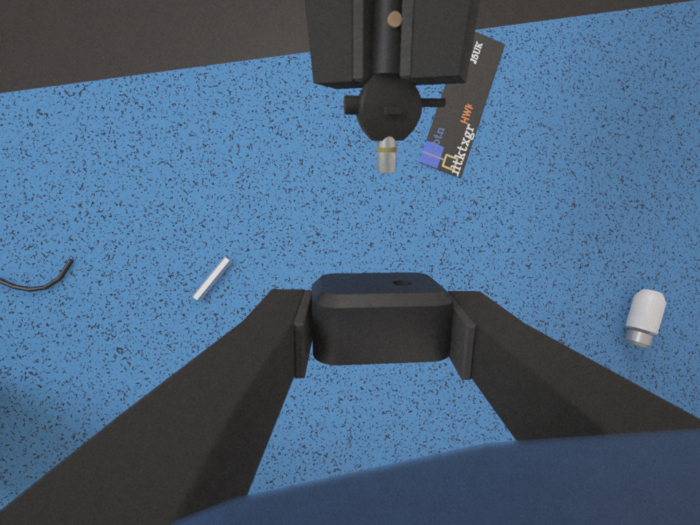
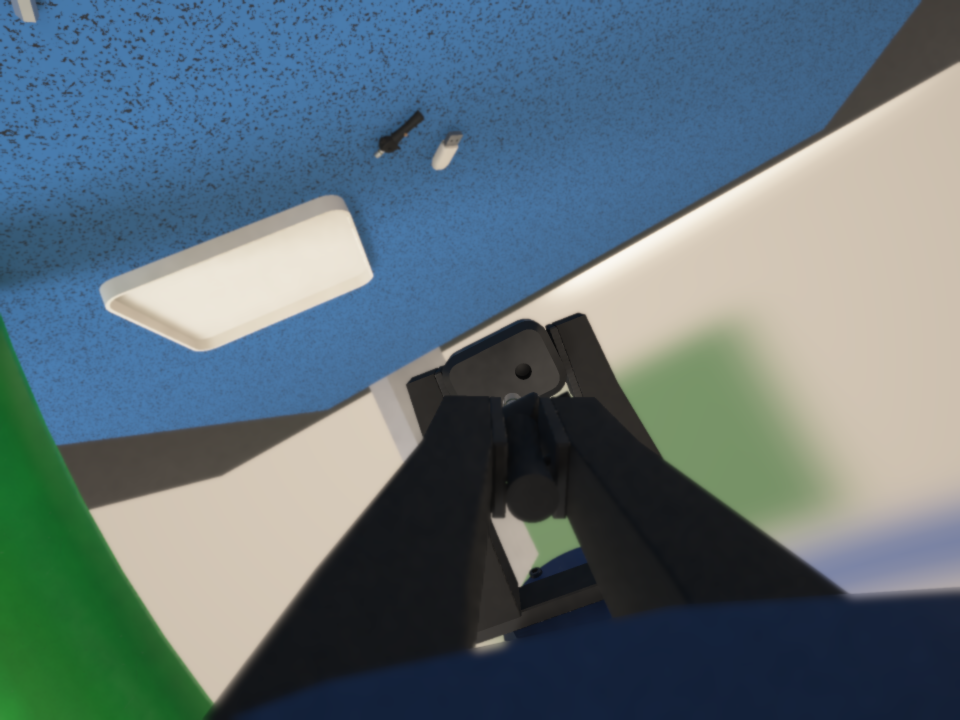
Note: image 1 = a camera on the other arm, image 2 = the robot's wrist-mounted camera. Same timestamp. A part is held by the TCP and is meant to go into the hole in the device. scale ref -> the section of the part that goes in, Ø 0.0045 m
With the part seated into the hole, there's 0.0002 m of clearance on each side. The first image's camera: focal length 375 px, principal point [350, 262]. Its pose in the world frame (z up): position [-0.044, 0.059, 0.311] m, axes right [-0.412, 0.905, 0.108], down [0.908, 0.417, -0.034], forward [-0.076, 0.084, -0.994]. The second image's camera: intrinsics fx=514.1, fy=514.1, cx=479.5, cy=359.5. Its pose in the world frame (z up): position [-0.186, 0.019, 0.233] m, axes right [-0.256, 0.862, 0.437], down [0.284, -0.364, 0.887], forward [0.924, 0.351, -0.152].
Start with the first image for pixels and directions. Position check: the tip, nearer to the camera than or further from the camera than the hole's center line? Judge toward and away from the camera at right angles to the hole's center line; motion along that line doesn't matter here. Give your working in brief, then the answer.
Tip at [386, 172], hole at [402, 283]
Gap along the axis ≈ 26.7 mm
Pushed straight in, it lands at [382, 284]
Its miss has a component of 2.2 px nearer to the camera
Scale that way ≈ 1.11 px/mm
Offset = 2.2 / 1.11 = 2.0 mm
Answer: nearer

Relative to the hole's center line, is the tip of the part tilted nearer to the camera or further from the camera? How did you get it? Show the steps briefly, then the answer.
If it were straight, the part would be seen about 91° from end-on
It's seen about 84° from end-on
Its back end leans 91 - 84 = 7° nearer to the camera, so its tip points further from the camera
Answer: further

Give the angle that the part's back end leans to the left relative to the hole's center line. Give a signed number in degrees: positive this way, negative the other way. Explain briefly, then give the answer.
Tip at [386, 172]
30 mm back along its center line: [390, 20]
If it were straight, that would be at [391, 25]
The difference has a component of 0.4 px to the left
At about 4.86 px/mm, that's 0.4 / 4.86 = 0.1 mm
Its back end leans asin(0.1 / 30) = 0° that way
Answer: 0

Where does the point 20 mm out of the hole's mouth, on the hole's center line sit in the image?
[406, 201]

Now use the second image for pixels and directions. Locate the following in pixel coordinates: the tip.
[512, 401]

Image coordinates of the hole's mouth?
[523, 371]

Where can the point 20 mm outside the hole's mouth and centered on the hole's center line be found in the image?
[528, 383]

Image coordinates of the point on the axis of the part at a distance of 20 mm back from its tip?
[519, 433]

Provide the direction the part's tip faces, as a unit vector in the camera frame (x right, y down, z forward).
[0.00, -0.24, 0.97]

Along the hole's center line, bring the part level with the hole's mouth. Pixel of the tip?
[508, 382]

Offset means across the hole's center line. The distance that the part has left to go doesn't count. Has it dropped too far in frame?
Yes
